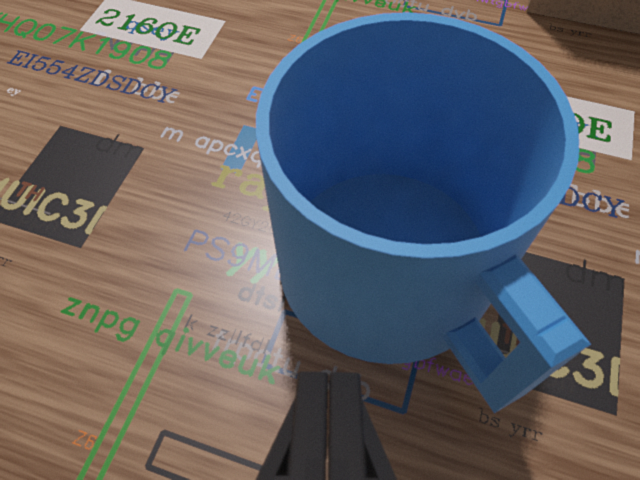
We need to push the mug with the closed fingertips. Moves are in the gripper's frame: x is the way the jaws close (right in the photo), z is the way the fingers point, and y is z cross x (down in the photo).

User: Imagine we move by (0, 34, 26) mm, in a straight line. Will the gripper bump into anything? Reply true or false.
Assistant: false
